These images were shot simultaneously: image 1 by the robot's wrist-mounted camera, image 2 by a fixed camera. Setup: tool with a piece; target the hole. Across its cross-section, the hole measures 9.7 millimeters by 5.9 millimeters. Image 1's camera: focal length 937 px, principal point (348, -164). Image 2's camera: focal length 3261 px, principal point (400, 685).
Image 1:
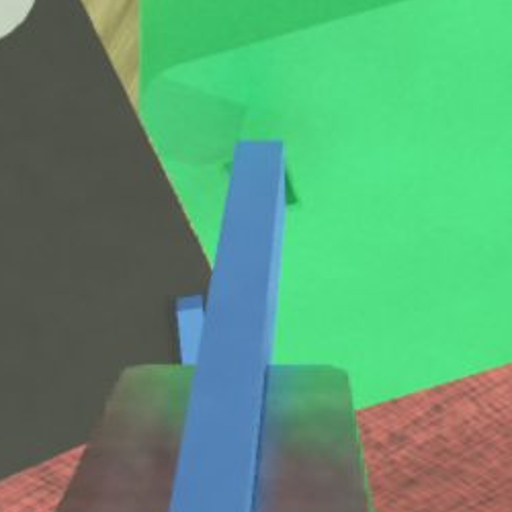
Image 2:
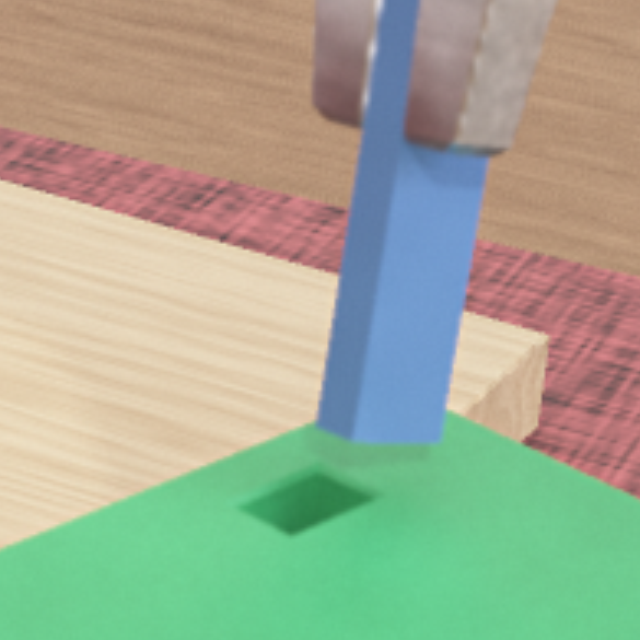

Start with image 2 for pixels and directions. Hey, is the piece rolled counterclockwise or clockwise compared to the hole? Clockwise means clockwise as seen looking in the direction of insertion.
Clockwise
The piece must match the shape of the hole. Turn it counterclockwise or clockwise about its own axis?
Counterclockwise
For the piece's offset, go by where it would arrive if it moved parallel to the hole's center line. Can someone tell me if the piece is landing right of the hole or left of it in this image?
It's landing right of it.
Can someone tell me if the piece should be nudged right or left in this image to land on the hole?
It should be nudged left.
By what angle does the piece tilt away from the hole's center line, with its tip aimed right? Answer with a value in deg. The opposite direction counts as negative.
-3
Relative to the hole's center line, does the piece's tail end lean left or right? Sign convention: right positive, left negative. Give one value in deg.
3
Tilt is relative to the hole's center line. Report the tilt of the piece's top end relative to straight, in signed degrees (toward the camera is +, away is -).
-16°
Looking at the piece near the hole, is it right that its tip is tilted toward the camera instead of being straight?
Yes
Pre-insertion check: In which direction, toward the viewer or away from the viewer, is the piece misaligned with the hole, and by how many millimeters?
Away from the viewer, 4.2 mm
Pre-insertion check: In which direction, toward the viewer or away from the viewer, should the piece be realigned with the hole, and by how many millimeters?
Toward the viewer, 4.2 mm
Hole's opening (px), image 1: (261, 187)
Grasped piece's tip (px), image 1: (261, 176)
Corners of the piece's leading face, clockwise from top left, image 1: (236, 140), (283, 140), (285, 211), (239, 211)
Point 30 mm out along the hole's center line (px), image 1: (301, 494)
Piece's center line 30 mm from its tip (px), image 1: (223, 460)
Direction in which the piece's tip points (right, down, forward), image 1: [0.00, -0.32, 0.95]
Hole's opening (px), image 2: (306, 498)
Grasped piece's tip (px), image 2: (377, 435)
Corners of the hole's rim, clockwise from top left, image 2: (233, 502), (320, 465), (377, 494), (291, 532)
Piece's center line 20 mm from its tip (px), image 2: (421, 172)
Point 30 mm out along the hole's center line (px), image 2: (342, 122)
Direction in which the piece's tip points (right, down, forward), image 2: [-0.16, 0.96, 0.25]
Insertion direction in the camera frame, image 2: [-0.10, 0.85, 0.51]
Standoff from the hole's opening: 3.8 mm
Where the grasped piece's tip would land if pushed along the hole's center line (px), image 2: (373, 479)
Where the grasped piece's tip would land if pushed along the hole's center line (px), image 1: (257, 146)
